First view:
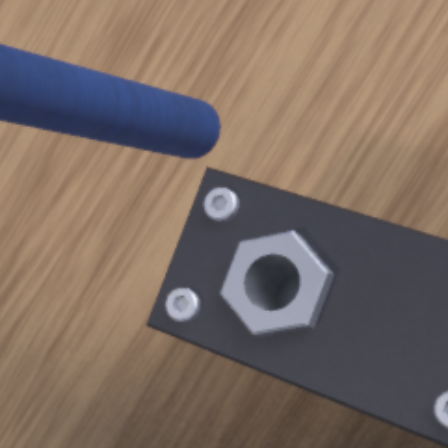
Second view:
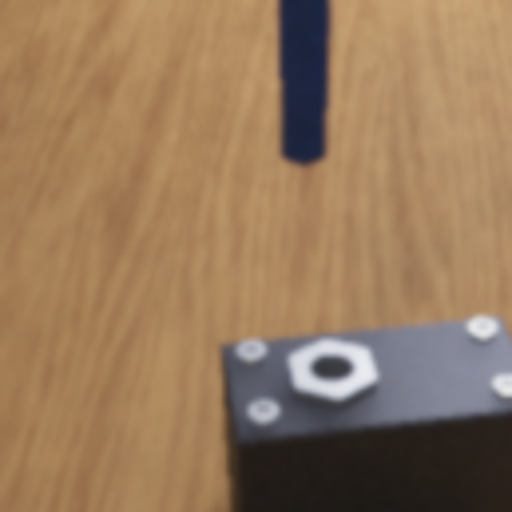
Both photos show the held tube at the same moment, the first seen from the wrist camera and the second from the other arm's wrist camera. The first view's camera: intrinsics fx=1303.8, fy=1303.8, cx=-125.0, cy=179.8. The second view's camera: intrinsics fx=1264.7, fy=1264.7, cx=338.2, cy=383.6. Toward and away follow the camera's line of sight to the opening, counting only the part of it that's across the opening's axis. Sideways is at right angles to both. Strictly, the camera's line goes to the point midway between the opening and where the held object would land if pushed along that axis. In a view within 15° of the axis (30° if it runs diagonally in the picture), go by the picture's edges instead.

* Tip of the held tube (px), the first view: (192, 129)
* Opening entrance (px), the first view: (271, 282)
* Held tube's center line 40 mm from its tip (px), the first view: (26, 89)
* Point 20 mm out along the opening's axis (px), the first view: (221, 258)
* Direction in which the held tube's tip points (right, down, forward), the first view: [0.66, 0.08, 0.75]
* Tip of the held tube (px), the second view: (303, 150)
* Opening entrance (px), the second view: (332, 367)
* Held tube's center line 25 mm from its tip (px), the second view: (304, 24)
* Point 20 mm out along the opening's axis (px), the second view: (333, 277)
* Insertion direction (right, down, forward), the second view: [-0.01, 0.77, 0.63]
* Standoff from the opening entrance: 36.8 mm
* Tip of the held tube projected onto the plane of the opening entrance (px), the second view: (304, 321)
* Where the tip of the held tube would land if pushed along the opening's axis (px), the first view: (288, 189)
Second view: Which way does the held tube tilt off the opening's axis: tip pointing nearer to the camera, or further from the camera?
Further
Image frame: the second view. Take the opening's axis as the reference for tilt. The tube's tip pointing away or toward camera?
away
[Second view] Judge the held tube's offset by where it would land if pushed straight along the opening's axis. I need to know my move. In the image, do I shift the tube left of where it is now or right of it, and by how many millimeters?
Right of it, 5.3 mm
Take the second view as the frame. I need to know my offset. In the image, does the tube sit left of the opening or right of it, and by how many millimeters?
Left of it, 5.3 mm
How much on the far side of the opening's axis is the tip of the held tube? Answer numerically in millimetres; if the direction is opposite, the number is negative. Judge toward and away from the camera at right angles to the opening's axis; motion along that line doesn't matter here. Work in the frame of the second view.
14.0
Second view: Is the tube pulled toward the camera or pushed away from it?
pushed
